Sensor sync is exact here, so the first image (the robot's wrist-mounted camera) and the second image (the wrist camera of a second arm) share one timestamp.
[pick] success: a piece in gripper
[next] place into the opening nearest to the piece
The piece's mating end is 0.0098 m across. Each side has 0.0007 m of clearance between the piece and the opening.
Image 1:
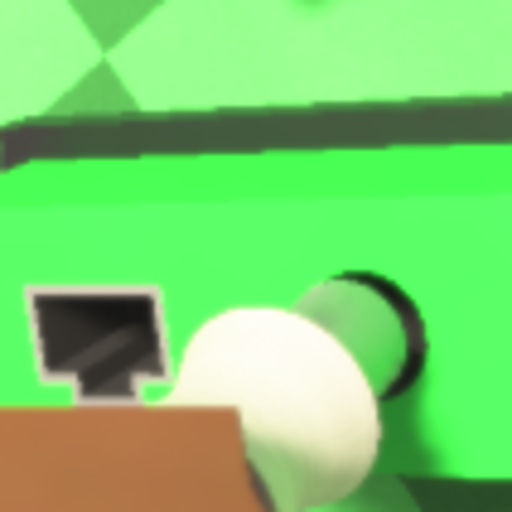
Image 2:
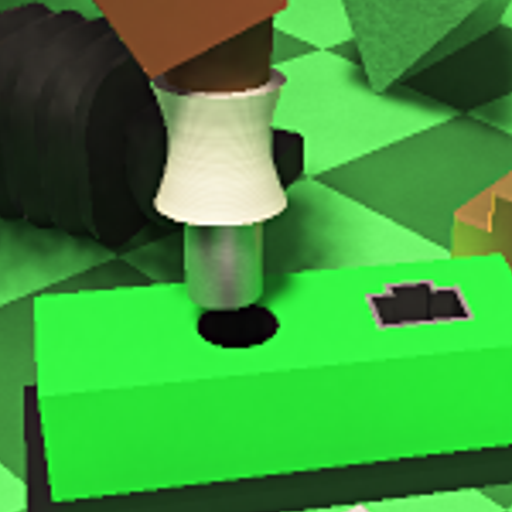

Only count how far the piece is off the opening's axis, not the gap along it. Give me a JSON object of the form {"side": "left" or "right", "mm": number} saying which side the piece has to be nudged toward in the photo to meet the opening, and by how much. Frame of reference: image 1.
{"side": "left", "mm": 1.6}
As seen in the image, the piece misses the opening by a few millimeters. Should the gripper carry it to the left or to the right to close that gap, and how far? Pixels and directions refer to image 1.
To the left, 1.6 mm
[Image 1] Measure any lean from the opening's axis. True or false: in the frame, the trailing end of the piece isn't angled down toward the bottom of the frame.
False
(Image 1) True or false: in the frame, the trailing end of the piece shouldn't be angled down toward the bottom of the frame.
True
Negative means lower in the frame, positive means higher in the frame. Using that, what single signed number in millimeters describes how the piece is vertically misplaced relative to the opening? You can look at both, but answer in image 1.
+2.4 mm
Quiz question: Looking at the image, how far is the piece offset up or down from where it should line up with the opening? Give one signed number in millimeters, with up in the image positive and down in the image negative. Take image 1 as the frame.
+2.4 mm
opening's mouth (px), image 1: [364, 336]
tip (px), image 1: [350, 336]
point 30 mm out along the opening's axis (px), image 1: [192, 461]
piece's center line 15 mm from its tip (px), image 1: [265, 421]
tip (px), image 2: [223, 294]
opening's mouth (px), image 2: [237, 325]
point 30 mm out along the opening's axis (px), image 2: [231, 123]
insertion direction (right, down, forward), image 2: [-0.05, 0.82, 0.57]
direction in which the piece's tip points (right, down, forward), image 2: [-0.04, 0.89, 0.45]
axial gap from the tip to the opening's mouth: 6.5 mm
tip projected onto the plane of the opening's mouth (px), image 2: [225, 335]
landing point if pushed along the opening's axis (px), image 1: [384, 311]
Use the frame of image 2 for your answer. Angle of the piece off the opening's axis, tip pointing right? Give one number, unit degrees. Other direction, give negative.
-0.6
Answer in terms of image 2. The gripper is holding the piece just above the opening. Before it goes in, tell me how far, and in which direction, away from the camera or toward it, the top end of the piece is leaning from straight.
7.8 degrees, away from the camera
